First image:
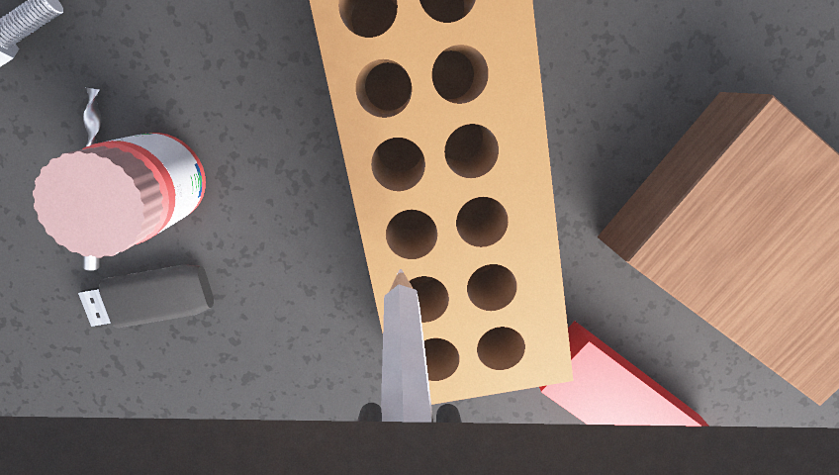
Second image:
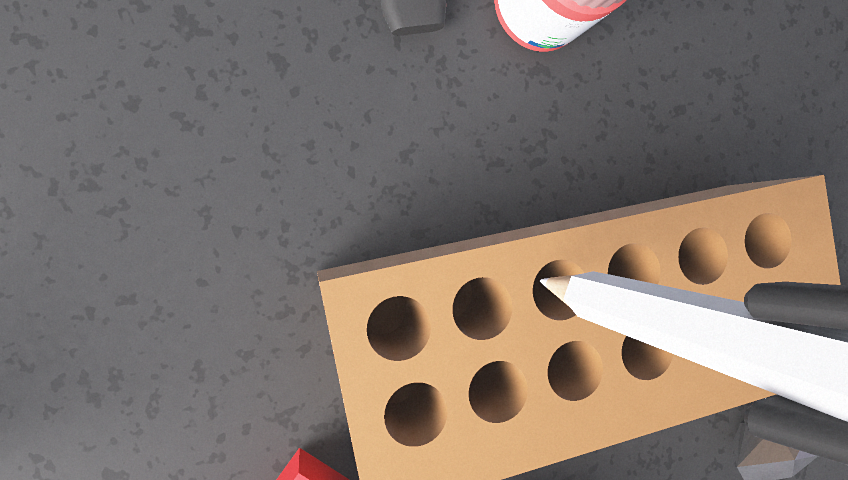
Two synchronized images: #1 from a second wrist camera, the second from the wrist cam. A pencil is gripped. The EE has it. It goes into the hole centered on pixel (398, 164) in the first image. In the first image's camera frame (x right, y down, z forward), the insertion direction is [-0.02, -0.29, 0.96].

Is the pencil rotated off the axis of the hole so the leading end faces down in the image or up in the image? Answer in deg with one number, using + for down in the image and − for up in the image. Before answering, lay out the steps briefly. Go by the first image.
Leading end at [400, 270]
50 mm back along its center line: [404, 359]
If it were straight, that would be at [397, 354]
The difference has a component of 4.8 px down in the image
At about 4.32 px/mm, that's 4.8 / 4.32 = 1.1 mm
Its tail end leans asin(1.1 / 50) = 1° that way, so its leading end points up in the image
Final answer: -1

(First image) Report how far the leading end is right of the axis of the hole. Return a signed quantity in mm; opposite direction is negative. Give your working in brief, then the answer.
Leading end at [400, 270], hole at [398, 164]
Gap along the axis ≈ 7.7 mm
Pushed straight in, it lands at [400, 261]
Its miss has a component of 1.5 px right
Scale that way ≈ 3.31 px/mm
Offset = 1.5 / 3.31 = 0.5 mm
Final answer: 0.5

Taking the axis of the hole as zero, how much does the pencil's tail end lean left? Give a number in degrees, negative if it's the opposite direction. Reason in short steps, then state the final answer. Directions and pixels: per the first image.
Leading end at [400, 270]
50 mm back along its center line: [404, 359]
If it were straight, that would be at [397, 354]
The difference has a component of 7.6 px right
At about 4.85 px/mm, that's 7.6 / 4.85 = 1.6 mm
Its tail end leans asin(1.6 / 50) = 2° that way, so its leading end points left
Final answer: -2

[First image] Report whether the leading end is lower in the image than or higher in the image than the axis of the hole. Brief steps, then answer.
Leading end at [400, 270], hole at [398, 164]
Gap along the axis ≈ 7.7 mm
Pushed straight in, it lands at [400, 261]
Its miss has a component of 97.1 px down in the image
Scale that way ≈ 3.21 px/mm
Offset = 97.1 / 3.21 = 30.2 mm
Final answer: lower
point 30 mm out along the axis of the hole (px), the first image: [396, 184]
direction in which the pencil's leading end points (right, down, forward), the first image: [-0.05, -0.31, 0.95]
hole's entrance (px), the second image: [634, 272]
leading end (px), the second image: [542, 281]
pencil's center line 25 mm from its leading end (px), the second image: [593, 296]
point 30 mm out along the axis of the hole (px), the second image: [717, 282]
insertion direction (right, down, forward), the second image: [-0.21, -0.01, 0.98]
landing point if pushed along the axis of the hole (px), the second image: [529, 278]

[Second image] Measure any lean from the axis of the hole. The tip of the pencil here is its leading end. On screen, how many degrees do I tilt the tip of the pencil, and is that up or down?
2°, down

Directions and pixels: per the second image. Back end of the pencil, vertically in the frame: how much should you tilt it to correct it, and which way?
2°, up
